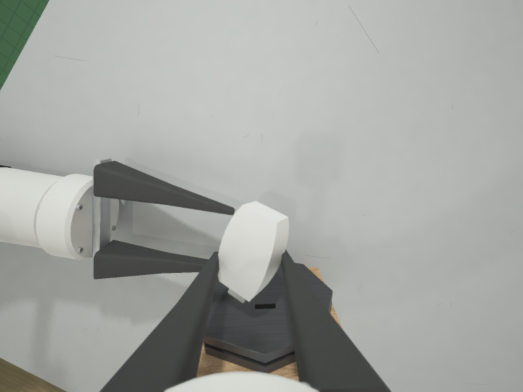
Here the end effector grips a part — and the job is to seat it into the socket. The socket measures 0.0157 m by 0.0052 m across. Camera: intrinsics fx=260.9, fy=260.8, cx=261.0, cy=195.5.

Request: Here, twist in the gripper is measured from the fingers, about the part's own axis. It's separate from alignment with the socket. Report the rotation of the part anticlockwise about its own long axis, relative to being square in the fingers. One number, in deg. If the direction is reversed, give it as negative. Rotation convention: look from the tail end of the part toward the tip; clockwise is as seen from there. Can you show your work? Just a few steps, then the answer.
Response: Across its tip, its midline runs from [229, 291] to [244, 302]
Square in the fingers, that would run from [227, 294] to [245, 299]
So it's rolled about 31° clockwise
Final answer: -31
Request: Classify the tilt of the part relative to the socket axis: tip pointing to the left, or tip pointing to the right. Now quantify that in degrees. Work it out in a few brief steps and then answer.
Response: Tip at [236, 296]
50 mm back along its center line: [257, 235]
If it were straight, that would be at [232, 231]
The difference has a component of 25.1 px to the right
At about 1.56 px/mm, that's 25.1 / 1.56 = 16.1 mm
Its tail end leans asin(16.1 / 50) = 19° that way, so its tip points to the left
Final answer: left, 19°
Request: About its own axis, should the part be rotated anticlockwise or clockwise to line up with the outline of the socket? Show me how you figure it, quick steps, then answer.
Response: Across its tip, its midline runs from [229, 291] to [244, 302]
Matched to the socket, that would run from [227, 294] to [245, 299]
So it's rolled about 31° clockwise
Final answer: anticlockwise
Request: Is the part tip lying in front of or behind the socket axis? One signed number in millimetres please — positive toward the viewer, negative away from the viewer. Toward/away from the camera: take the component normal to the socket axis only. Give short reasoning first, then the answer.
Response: Tip at [236, 296], socket at [265, 306]
Gap along the axis ≈ 16.3 mm
Pushed straight in, it lands at [238, 315]
Its miss has a component of 7.6 px toward the viewer
Scale that way ≈ 0.98 px/mm
Offset = 7.6 / 0.98 = 7.8 mm
Final answer: +7.8
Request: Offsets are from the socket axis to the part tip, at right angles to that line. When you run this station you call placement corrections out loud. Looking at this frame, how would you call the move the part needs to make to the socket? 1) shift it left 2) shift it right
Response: 2
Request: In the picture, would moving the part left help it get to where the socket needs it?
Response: No
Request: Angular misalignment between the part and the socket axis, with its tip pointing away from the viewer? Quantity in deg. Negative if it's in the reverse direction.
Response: +2
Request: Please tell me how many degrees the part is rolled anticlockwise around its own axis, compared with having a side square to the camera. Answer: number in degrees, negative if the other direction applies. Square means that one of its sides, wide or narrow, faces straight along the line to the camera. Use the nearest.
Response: -23
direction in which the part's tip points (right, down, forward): [-0.30, 0.91, 0.29]
